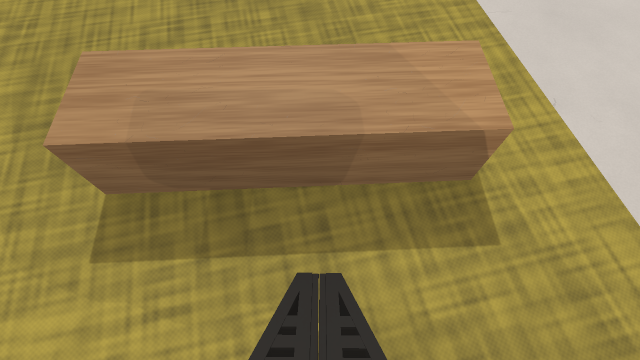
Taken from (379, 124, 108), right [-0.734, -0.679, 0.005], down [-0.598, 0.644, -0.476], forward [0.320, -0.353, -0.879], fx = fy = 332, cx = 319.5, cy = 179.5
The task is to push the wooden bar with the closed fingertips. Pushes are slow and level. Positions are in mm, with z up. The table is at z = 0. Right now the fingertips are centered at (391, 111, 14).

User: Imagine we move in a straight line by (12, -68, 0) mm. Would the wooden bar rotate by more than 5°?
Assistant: Yes.

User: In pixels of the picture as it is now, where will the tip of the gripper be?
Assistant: (423, 119)

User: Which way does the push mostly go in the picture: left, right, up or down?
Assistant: up

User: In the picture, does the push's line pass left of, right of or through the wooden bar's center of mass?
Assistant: Right of it
